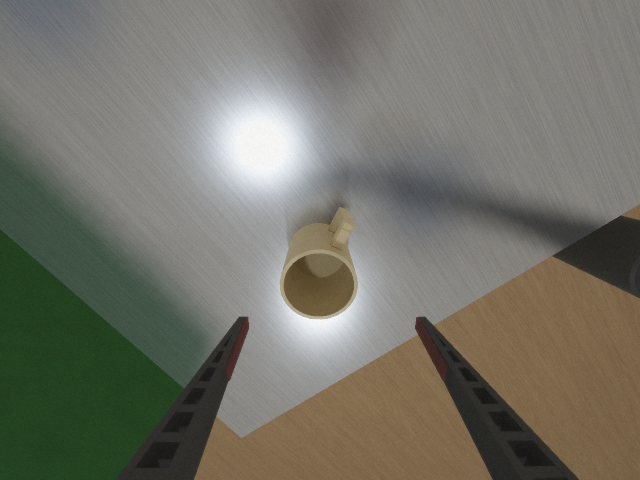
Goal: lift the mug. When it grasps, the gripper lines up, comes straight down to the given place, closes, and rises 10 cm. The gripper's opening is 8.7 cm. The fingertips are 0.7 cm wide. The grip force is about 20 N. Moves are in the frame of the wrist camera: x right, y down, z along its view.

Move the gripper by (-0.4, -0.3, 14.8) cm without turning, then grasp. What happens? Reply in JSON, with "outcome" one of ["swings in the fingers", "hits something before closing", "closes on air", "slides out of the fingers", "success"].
{"outcome": "success"}

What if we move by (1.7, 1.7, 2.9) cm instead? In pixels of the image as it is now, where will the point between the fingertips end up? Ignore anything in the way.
(358, 335)

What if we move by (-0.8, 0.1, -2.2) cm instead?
(317, 338)

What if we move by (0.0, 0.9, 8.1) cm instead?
(328, 304)

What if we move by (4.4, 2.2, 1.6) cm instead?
(406, 353)
